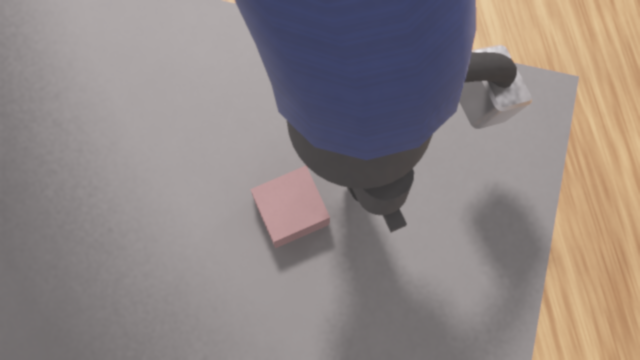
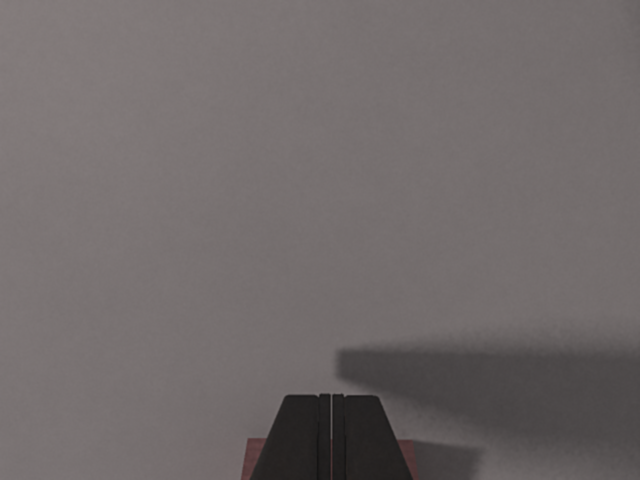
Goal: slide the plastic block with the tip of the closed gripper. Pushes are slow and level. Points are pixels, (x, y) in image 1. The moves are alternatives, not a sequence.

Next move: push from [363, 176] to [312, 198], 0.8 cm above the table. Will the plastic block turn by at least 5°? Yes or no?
No

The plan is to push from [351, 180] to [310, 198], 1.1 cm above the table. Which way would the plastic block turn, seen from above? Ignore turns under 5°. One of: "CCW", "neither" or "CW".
neither

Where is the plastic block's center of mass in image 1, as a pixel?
[290, 207]

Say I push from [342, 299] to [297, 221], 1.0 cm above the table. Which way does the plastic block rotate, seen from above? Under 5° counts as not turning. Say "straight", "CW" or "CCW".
straight

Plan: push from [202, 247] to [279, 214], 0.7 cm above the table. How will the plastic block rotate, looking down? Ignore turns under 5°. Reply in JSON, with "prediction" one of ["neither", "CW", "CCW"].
{"prediction": "neither"}

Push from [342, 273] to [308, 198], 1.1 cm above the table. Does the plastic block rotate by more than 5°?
Yes.
